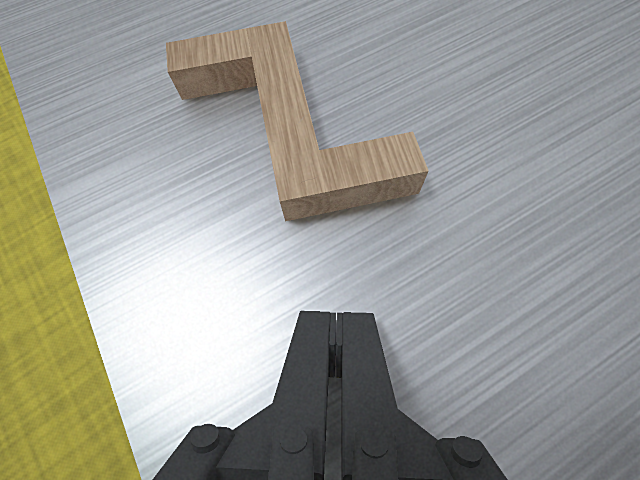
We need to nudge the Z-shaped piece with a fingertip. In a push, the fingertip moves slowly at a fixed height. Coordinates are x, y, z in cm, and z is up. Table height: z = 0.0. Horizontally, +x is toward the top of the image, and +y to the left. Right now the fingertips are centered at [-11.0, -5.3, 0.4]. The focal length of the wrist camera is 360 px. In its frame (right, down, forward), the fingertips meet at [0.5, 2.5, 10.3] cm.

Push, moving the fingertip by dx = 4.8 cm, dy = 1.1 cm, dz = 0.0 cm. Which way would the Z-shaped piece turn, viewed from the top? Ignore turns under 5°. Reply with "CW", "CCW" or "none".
none

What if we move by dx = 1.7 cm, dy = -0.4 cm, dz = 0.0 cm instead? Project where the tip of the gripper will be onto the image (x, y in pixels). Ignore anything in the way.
[349, 269]

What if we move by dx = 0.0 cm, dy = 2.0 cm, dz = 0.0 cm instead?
[265, 328]
